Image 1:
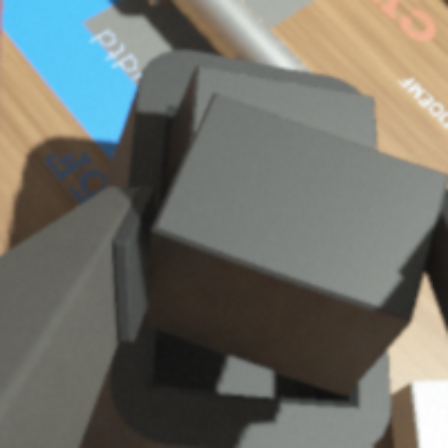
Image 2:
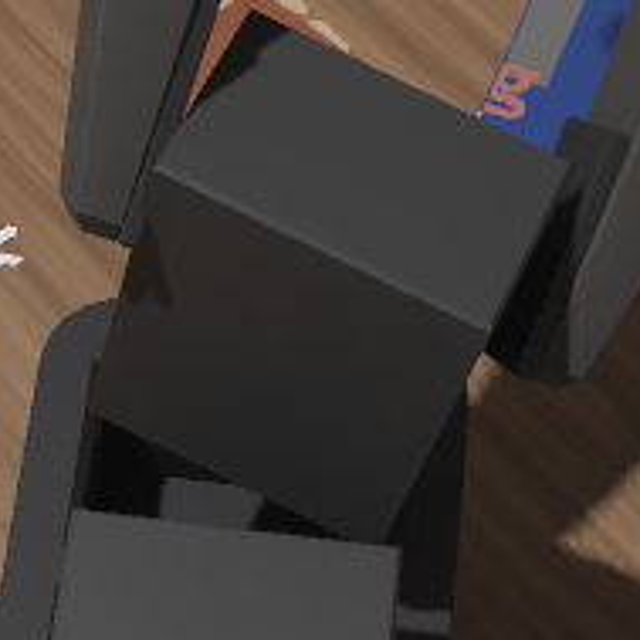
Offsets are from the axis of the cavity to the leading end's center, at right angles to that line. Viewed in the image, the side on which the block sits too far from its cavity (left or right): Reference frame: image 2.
Right

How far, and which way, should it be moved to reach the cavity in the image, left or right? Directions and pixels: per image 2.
2 mm left

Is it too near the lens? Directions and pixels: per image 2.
Yes

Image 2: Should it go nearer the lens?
No

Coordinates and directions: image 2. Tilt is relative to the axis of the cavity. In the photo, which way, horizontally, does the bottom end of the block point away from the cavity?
Left

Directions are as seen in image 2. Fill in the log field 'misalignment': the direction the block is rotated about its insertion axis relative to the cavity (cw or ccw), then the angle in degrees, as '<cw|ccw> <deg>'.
cw 18

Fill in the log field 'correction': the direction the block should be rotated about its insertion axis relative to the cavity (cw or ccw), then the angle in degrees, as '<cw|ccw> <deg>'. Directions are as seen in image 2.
ccw 18

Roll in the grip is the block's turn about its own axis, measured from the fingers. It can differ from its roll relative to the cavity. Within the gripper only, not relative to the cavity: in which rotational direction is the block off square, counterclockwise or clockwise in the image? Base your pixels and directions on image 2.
Clockwise
